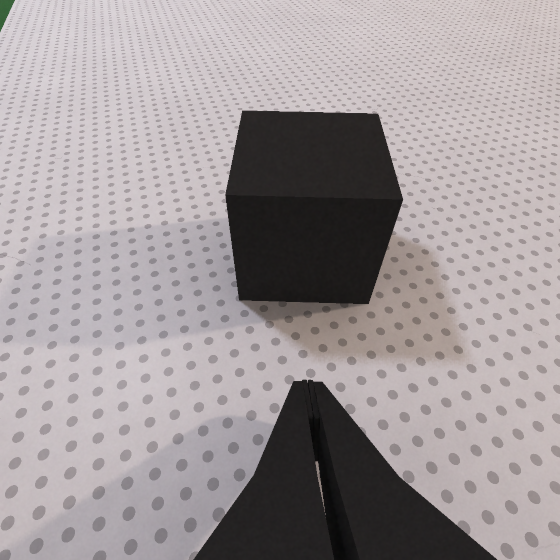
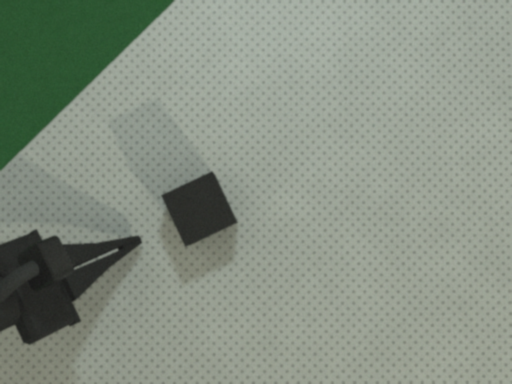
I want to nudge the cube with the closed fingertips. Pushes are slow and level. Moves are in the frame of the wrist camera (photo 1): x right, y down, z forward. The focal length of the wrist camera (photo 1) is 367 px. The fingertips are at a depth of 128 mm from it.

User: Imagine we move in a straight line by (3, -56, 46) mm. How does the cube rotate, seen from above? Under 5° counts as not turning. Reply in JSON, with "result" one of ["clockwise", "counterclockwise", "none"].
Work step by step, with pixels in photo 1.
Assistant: The push goes from (306, 398) to (305, 249).
In photo 1, it goes mostly up.
The center of mass is at (306, 209). Projected to the push's height, it's at (304, 239).
The push's line passes through the center of mass.
Pushing up, through the center of mass, slides it with almost no turn.
Answer: {"result": "none"}
